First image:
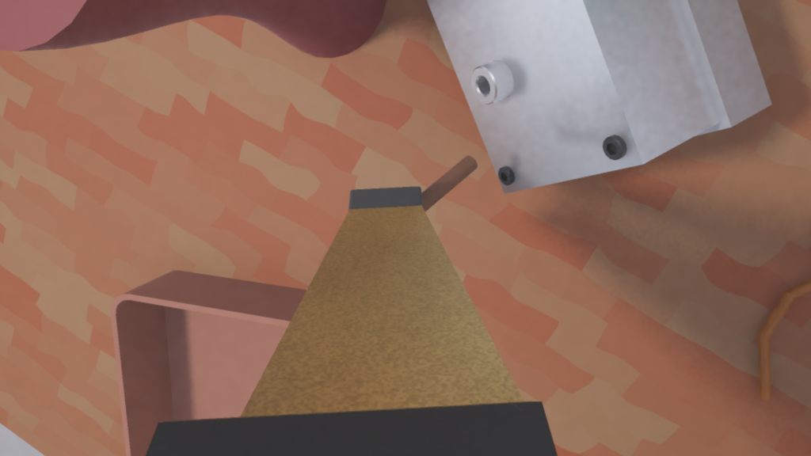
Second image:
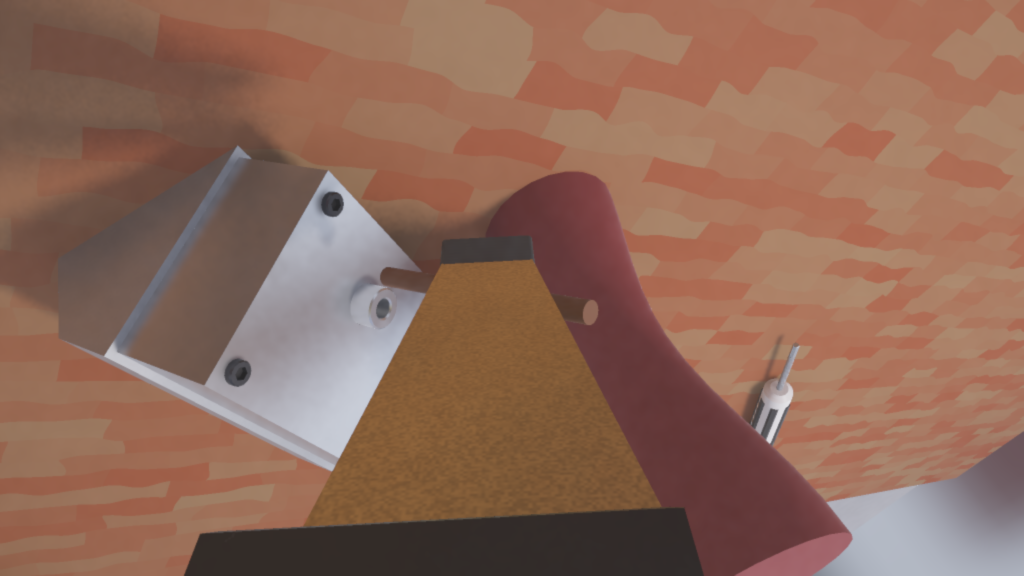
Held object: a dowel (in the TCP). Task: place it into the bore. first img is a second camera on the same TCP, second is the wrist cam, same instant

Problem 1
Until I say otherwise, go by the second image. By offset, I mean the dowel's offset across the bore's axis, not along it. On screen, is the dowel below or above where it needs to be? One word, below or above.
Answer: above

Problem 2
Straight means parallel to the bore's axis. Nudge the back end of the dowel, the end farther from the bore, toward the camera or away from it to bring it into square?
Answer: Away from it

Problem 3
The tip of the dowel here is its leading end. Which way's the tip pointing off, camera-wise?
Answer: Away from the camera.

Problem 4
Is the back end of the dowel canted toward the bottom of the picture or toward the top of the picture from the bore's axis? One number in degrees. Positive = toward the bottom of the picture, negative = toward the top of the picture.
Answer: -1.5

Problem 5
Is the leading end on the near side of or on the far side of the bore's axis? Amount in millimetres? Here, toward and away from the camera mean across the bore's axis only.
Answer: 16.0 mm to the near side

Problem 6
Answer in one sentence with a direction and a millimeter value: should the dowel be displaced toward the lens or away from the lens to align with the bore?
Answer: It should be displaced 16.0 mm away from the lens.

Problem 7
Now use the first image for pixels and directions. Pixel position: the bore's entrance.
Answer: (482, 86)

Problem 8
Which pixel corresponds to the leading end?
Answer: (471, 162)

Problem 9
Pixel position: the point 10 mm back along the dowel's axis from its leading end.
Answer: (446, 182)

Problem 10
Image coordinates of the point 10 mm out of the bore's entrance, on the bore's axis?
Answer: (454, 97)

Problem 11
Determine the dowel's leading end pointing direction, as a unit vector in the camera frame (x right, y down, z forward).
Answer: [0.69, -0.59, 0.43]

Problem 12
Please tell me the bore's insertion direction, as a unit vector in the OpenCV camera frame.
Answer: [0.81, -0.40, 0.42]

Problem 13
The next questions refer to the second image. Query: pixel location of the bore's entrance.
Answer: (384, 308)

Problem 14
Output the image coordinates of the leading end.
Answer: (387, 276)

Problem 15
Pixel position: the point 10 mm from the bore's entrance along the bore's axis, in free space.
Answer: (415, 317)

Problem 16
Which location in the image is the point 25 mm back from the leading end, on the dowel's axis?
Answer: (464, 290)

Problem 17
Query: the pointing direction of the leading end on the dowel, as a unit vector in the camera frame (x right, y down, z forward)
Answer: [-0.73, -0.12, 0.67]

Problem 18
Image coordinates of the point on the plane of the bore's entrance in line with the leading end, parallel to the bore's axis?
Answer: (349, 267)

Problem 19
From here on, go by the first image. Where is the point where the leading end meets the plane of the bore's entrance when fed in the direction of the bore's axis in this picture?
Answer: (503, 147)

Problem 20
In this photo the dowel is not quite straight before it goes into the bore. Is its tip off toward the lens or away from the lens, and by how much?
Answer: Away from the lens, 3.0°

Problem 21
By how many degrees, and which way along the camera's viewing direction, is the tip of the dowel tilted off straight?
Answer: 3.0° away from the camera
